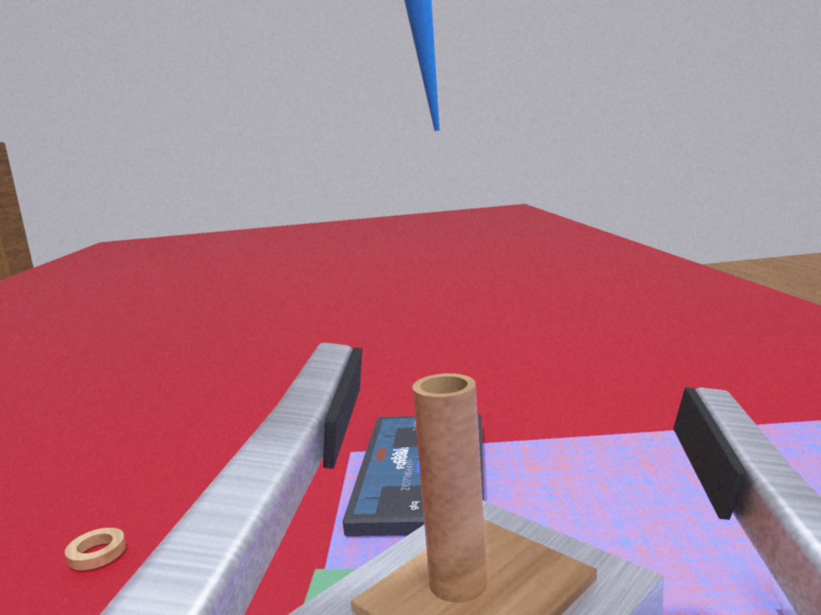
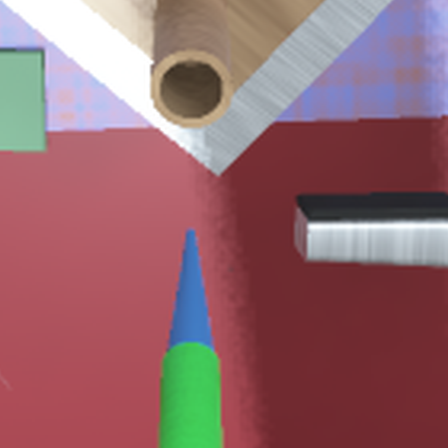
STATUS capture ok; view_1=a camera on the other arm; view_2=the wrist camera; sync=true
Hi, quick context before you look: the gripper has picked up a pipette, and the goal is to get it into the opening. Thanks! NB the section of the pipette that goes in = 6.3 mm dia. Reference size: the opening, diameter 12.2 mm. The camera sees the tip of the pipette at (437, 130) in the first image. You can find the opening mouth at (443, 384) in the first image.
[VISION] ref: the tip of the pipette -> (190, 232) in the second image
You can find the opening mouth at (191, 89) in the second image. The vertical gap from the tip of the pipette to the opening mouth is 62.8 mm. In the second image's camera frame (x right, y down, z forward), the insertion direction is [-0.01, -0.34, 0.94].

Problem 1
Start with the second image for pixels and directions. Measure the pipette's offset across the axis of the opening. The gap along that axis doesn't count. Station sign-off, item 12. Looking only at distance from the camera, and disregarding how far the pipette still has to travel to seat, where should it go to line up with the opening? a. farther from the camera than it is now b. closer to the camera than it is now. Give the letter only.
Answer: a
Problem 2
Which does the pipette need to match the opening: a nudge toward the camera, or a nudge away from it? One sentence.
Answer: It needs a nudge away from the camera.
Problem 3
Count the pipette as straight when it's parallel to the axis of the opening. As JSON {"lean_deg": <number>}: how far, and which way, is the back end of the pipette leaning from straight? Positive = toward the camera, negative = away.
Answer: {"lean_deg": -4.5}
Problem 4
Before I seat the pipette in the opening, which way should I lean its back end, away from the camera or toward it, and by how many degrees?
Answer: Toward the camera, by 4.5 degrees.
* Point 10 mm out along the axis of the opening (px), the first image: (441, 347)
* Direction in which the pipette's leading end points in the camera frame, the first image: [0.16, 0.96, 0.24]
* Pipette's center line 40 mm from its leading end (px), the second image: (190, 418)
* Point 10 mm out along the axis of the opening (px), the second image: (191, 109)
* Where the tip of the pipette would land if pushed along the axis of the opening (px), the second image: (191, 76)
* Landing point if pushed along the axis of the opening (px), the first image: (454, 384)
